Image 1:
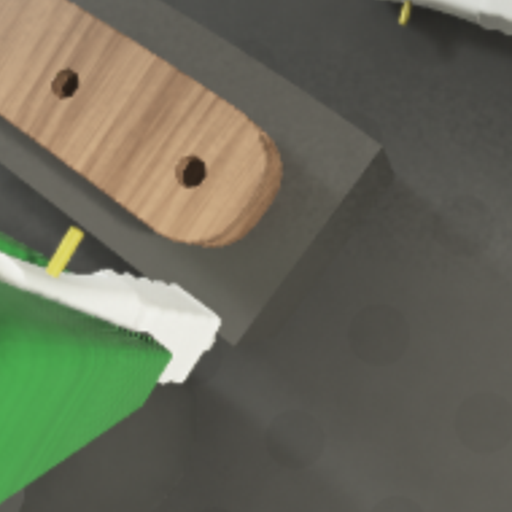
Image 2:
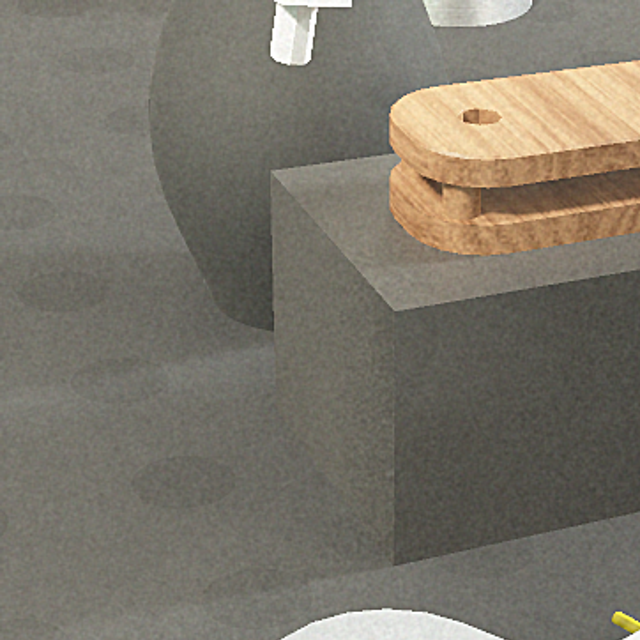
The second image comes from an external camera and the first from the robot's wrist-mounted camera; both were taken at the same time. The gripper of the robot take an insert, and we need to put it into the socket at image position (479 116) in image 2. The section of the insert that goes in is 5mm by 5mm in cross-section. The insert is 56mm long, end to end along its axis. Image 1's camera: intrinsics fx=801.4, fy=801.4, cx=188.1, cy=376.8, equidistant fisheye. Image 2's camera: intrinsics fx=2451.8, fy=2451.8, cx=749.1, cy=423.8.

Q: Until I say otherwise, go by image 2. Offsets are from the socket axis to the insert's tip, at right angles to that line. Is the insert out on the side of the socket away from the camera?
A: Yes
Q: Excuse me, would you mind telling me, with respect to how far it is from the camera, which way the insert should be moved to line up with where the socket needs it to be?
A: Nearer the camera
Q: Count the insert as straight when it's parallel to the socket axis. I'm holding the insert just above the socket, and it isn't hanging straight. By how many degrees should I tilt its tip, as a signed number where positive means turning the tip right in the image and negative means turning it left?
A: 8°
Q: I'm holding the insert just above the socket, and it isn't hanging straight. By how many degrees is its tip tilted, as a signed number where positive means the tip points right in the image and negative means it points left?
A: -8°
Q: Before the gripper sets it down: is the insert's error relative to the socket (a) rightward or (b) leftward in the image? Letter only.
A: b
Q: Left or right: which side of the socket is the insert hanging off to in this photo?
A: left
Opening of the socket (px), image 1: (190, 171)
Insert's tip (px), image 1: (201, 336)
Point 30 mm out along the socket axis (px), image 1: (122, 141)
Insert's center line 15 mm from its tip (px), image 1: (159, 331)
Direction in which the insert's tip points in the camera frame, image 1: [0.43, 0.00, 0.90]
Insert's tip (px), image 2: (289, 58)
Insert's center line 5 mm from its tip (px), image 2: (294, 23)
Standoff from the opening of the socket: 2.8 mm
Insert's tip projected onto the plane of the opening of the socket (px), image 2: (290, 77)
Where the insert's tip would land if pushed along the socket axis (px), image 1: (206, 335)
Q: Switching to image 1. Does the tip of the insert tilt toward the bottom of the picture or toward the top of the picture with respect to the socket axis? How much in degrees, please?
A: 4° down
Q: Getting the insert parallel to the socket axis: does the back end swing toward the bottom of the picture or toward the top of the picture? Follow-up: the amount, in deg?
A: 4° down
